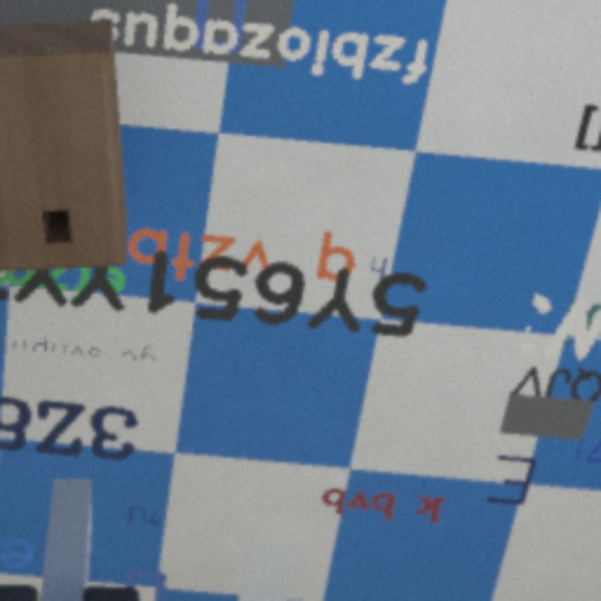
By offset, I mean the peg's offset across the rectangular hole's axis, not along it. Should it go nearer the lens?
Yes
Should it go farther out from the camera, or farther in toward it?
Farther in toward the camera, 1.9 mm.
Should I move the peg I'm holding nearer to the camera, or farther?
I should move it nearer.
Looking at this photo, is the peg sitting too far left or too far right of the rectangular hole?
It's sitting too far right.
